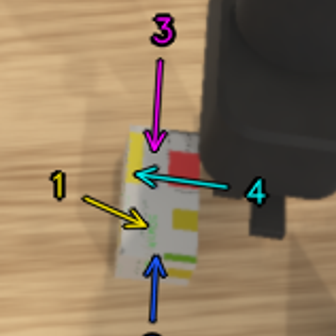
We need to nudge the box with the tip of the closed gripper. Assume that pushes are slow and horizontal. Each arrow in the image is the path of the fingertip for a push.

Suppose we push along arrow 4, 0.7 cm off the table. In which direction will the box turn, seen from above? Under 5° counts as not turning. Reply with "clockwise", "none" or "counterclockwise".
counterclockwise
